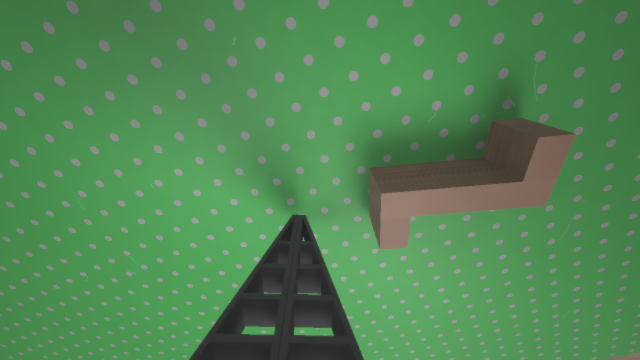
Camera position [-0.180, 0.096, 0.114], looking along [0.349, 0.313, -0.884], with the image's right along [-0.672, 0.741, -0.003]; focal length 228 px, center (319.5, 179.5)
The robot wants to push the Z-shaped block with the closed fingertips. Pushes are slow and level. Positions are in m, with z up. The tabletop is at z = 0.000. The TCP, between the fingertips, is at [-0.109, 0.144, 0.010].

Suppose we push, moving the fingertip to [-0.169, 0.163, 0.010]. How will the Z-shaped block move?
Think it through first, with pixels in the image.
The push goes from [299, 224] to [402, 176].
In the image, it goes mostly right.
The center of mass is at [449, 184]. Projected to the push's height, it's at [445, 181].
The push's line passes above the center of mass.
Pushing right, above the center of mass, turns it clockwise.
Answer: It slides, and turns clockwise by about 10° (seen from above).

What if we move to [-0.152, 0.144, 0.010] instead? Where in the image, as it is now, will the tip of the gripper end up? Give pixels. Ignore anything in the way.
[352, 175]

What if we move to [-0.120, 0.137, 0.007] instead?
[302, 204]

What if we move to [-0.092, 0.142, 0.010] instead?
[279, 240]

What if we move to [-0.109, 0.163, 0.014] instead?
[323, 245]

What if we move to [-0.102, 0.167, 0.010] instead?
[320, 250]
